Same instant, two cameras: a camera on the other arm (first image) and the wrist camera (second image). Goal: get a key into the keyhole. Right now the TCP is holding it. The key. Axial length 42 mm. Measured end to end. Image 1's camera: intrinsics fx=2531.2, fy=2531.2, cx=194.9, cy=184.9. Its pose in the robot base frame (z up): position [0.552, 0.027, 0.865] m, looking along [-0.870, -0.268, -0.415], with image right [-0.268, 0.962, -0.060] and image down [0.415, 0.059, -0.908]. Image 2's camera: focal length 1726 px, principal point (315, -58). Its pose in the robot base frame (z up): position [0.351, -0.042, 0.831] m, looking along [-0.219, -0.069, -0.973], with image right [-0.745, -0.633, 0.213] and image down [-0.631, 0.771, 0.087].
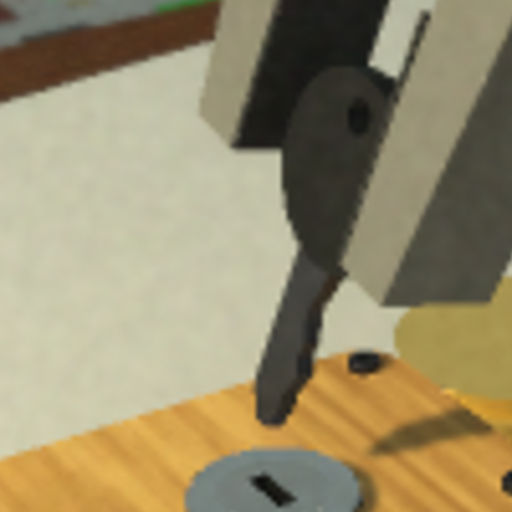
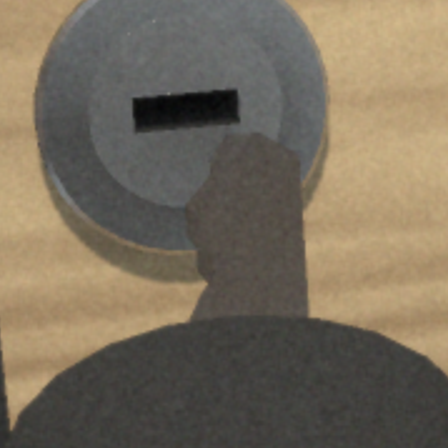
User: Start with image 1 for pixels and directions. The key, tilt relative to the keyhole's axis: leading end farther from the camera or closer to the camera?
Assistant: farther
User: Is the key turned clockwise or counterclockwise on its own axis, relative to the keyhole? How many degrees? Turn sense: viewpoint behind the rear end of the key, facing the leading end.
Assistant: counterclockwise, 1°
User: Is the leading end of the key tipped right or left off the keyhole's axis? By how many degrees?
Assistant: left, 19°
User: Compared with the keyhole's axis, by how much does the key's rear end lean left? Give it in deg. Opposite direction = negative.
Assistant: -19
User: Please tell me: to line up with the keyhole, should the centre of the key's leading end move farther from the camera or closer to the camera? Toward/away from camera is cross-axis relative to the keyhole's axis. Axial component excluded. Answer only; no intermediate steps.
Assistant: closer
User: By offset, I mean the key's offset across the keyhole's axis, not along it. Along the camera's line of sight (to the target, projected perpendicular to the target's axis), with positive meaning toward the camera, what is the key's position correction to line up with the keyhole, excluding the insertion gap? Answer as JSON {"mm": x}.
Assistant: {"mm": 2.9}
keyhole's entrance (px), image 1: (272, 490)
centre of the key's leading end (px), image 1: (269, 422)
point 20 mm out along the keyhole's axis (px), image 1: (263, 327)
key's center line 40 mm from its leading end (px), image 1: (377, 98)
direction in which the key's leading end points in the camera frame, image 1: [-0.26, 0.86, 0.43]
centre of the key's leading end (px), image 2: (244, 148)
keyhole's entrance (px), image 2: (186, 110)
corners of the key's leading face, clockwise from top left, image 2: (226, 134), (259, 132), (261, 163), (228, 164)
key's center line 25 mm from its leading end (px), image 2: (244, 395)
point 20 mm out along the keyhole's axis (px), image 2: (238, 178)
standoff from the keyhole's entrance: 6.8 mm
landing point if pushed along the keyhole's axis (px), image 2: (226, 127)
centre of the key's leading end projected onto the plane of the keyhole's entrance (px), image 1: (271, 476)
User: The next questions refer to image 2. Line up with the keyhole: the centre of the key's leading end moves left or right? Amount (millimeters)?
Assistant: left, 2.6 mm
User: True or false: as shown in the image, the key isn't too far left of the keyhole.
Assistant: True
